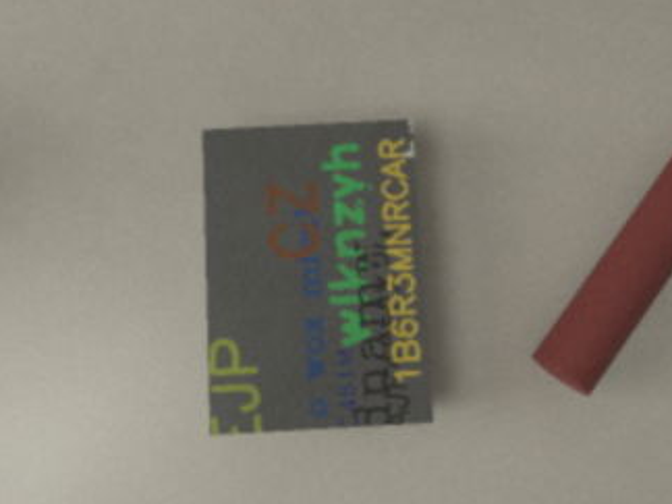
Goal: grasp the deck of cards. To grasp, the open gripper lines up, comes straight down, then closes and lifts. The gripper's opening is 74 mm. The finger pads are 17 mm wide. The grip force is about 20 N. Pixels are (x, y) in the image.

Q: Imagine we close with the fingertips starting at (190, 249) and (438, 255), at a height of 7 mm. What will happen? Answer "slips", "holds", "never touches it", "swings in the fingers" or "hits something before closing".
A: holds
